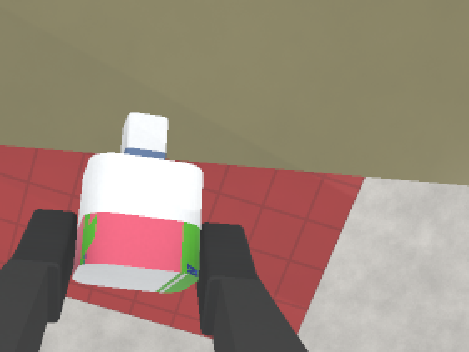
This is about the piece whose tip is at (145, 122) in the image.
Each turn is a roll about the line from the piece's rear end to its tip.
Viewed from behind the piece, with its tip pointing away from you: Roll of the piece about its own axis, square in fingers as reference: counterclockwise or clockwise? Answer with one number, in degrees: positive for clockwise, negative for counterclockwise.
10
